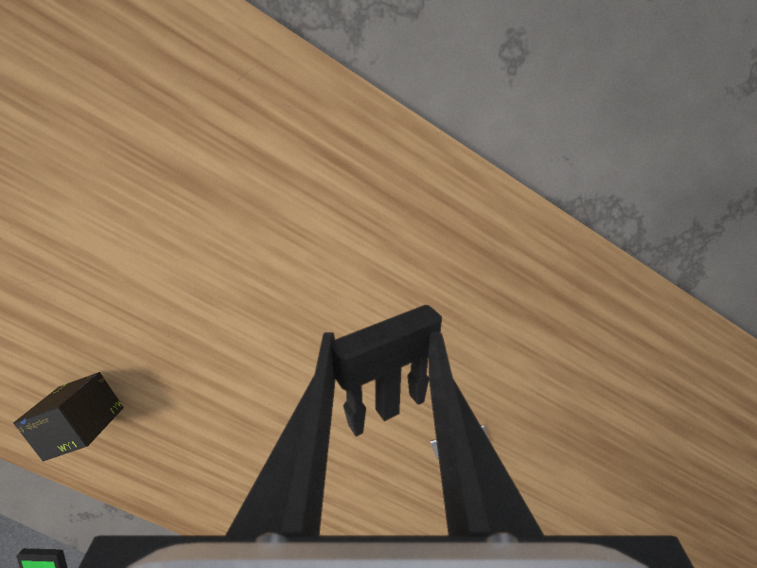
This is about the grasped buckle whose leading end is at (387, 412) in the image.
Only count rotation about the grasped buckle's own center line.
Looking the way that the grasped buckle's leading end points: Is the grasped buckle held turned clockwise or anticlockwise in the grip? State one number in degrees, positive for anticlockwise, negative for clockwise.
31
